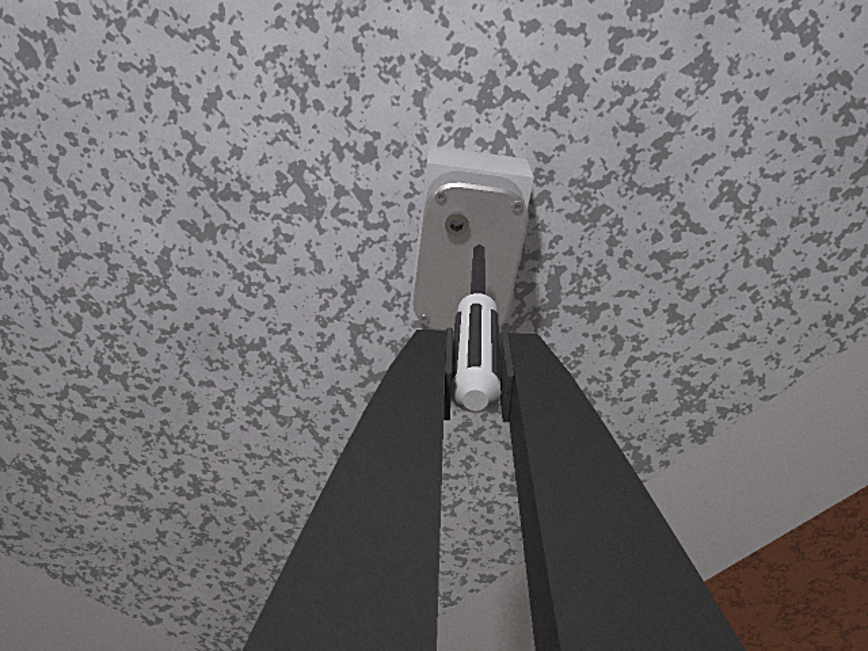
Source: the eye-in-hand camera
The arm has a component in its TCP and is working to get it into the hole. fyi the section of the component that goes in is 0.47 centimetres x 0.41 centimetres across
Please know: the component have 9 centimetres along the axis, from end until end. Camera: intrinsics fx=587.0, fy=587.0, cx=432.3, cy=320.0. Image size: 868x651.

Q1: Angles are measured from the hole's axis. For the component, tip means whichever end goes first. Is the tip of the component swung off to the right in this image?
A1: Yes.
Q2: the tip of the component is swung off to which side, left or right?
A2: right
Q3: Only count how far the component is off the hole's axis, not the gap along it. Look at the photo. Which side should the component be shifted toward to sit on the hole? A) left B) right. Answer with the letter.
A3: A
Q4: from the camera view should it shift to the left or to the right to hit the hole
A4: to the left
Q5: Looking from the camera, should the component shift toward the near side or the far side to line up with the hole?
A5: Near side
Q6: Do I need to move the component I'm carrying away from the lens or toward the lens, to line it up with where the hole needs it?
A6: I need to move it toward the lens.
